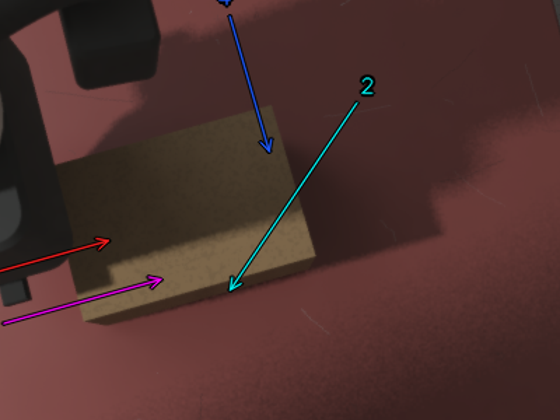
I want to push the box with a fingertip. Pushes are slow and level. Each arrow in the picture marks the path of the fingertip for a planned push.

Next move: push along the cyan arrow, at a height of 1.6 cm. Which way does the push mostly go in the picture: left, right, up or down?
down

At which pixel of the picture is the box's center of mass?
(184, 221)

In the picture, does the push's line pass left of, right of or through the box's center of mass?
Right of it

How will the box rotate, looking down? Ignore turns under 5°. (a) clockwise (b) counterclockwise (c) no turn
a
